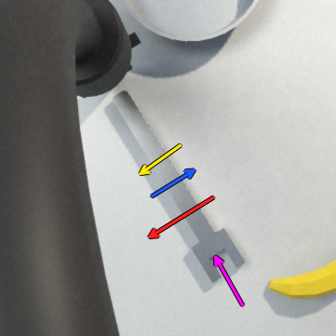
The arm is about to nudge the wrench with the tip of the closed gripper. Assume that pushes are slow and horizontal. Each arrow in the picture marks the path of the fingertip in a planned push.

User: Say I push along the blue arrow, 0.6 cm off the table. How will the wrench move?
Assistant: It slides, and turns clockwise by about 20° (seen from above).
